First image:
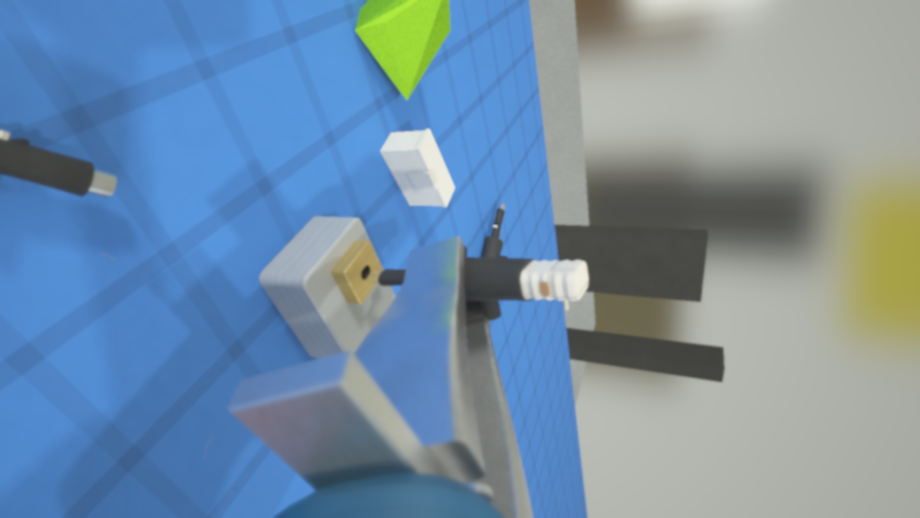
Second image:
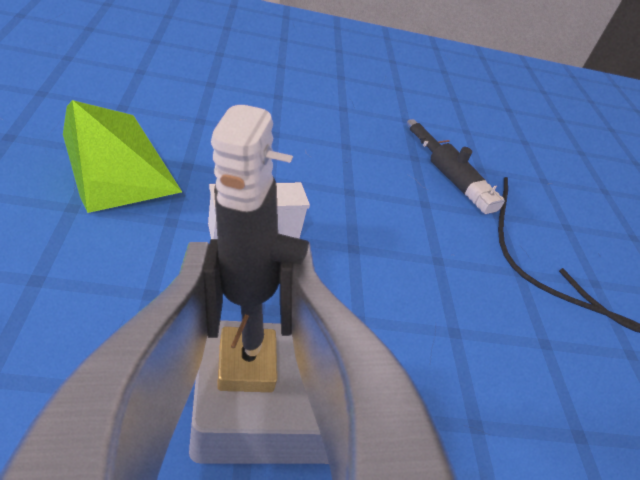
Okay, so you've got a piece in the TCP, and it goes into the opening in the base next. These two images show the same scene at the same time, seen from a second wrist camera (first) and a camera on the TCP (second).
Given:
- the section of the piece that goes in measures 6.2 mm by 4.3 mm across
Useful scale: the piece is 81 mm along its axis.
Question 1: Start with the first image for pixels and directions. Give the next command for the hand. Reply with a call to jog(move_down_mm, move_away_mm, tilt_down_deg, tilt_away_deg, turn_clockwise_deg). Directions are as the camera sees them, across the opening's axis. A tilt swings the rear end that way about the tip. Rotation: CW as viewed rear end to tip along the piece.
jog(-1.4, 0.1, 3, 8, -19)
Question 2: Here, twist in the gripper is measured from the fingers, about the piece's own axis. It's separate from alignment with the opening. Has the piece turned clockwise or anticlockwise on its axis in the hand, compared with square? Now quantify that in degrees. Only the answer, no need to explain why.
19° clockwise
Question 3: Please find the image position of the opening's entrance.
[365, 272]
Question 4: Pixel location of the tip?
[374, 277]
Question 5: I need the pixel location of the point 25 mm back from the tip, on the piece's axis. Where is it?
[427, 277]
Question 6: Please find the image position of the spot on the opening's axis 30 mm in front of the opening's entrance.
[434, 278]
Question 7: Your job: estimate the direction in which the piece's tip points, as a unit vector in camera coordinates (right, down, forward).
[-0.84, 0.02, 0.54]
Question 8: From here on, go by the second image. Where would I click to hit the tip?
[253, 347]
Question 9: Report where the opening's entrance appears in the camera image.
[248, 352]
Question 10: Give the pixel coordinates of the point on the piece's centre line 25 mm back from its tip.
[251, 298]
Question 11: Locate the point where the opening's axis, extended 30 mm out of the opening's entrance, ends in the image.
[261, 290]
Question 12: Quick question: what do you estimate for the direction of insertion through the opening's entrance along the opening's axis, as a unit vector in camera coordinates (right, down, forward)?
[-0.21, 0.70, 0.68]
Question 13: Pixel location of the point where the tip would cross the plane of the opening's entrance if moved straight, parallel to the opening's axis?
[252, 355]
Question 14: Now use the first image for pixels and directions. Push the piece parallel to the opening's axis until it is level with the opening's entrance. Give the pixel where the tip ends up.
[365, 276]
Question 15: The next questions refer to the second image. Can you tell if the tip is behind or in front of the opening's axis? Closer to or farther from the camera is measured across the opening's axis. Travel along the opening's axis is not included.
in front
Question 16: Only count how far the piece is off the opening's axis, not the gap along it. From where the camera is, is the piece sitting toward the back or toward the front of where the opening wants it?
front
